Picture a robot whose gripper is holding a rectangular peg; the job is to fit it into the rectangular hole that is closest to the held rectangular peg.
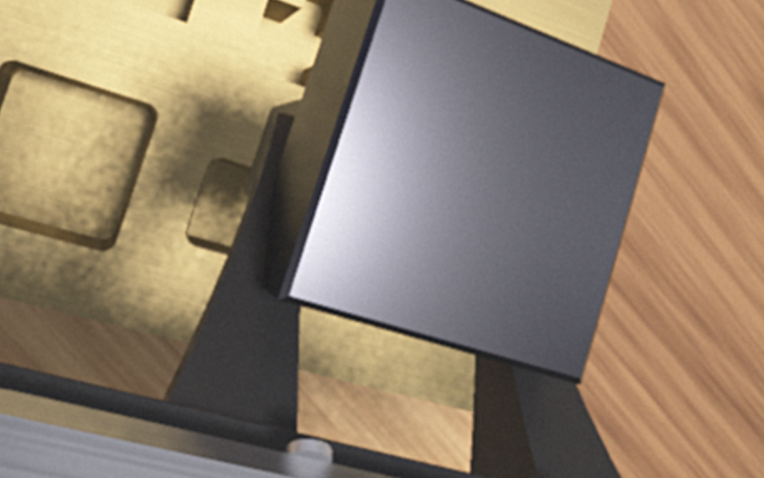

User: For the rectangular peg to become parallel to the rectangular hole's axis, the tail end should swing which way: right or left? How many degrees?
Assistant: 0°
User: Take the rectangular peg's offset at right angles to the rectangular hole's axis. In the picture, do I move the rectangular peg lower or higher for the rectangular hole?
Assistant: Move it lower in the picture.
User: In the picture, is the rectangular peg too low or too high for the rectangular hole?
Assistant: It's too high in the picture.
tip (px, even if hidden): [320, 170]
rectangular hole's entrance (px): [256, 215]
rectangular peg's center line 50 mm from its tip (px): [382, 175]
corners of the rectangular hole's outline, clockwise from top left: [212, 155], [326, 190], [300, 274], [184, 241]
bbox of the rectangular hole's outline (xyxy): [184, 155, 326, 274]
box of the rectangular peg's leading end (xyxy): [247, 110, 388, 227]
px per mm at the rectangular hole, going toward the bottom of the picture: 3.3
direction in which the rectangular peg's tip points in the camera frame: [-0.33, 0.01, 0.94]
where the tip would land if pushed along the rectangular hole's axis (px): [274, 165]
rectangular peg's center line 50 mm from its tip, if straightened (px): [381, 176]
